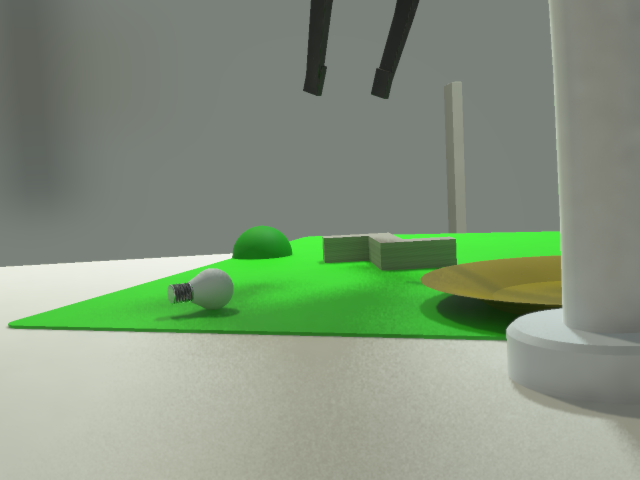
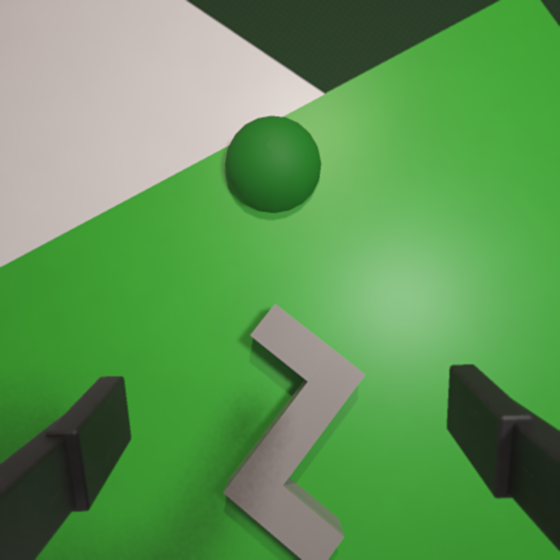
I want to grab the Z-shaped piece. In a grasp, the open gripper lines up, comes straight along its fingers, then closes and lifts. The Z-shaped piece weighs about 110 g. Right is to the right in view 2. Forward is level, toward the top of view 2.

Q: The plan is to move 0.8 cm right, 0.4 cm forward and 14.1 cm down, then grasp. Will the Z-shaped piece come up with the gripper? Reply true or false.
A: false

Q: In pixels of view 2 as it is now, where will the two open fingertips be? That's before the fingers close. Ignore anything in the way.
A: (226, 364) and (372, 359)

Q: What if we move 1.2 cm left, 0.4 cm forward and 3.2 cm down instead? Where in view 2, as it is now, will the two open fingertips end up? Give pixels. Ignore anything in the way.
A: (129, 381) and (380, 373)

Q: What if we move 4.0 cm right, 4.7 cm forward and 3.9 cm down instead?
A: (274, 268) and (506, 259)

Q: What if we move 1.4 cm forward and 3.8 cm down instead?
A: (167, 353) and (407, 345)

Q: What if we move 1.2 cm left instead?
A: (86, 408) and (404, 397)
